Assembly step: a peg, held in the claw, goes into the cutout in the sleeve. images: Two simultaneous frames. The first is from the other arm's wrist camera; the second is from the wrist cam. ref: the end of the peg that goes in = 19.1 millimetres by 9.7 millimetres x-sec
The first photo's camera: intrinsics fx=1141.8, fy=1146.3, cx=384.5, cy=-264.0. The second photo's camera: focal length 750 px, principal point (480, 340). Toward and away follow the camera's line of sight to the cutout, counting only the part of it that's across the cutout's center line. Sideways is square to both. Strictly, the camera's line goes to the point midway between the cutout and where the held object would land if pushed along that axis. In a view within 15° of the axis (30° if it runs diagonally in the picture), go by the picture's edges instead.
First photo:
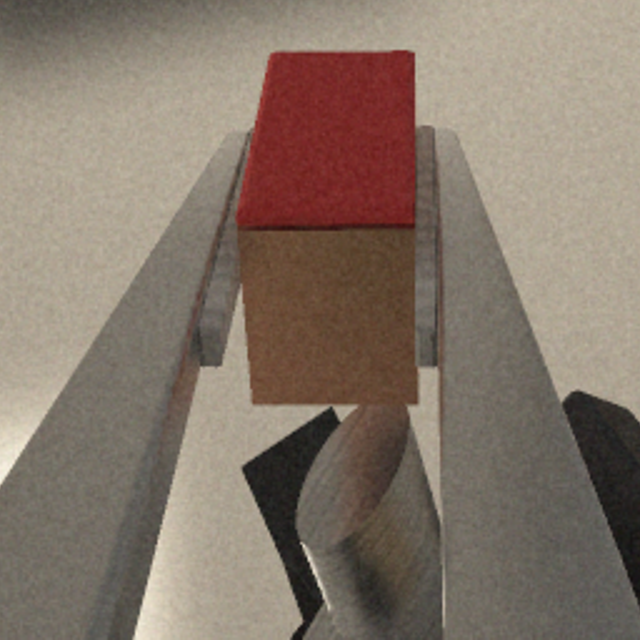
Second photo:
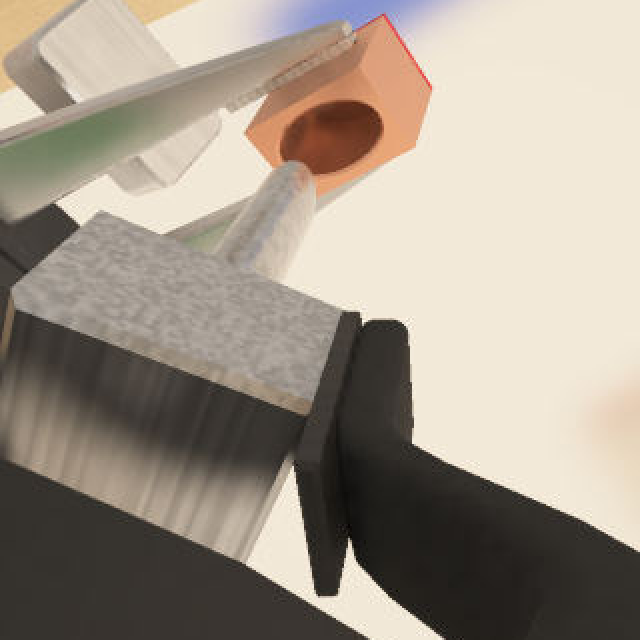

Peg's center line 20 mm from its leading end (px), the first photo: (384, 553)
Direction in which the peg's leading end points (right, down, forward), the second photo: [0.00, -0.53, 0.85]
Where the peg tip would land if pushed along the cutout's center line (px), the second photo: (316, 144)
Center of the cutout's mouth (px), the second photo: (328, 140)
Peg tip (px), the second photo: (281, 214)
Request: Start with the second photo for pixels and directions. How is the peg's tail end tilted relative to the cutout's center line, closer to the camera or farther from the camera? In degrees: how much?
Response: 13° closer
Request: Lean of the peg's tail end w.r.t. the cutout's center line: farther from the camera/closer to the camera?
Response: Closer
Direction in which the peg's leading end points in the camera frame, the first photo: [-0.17, -0.85, -0.49]
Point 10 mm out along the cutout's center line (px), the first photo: (346, 369)
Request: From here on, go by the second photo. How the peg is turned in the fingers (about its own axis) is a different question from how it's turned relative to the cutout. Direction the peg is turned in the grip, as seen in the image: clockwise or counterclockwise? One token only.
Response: clockwise
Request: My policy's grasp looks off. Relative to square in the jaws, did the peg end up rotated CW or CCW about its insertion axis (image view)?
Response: CW
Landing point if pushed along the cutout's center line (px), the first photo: (346, 320)
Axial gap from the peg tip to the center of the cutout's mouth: 22.2 mm
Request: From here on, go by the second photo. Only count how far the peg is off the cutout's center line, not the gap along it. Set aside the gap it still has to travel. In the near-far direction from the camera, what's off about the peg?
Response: It's too far from the camera.
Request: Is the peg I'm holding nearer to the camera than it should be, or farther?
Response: It's farther than it should be.
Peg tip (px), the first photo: (354, 467)
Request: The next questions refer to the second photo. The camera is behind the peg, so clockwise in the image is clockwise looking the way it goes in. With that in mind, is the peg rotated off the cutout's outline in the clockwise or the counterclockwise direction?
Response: It's rotated off in the counterclockwise direction.
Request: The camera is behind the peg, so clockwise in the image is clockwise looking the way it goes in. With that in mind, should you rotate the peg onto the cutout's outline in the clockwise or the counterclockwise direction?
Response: Rotate it in the clockwise direction.
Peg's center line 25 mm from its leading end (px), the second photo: (239, 285)
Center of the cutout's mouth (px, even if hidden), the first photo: (343, 302)
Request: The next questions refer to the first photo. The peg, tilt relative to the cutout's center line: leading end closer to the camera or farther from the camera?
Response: Closer
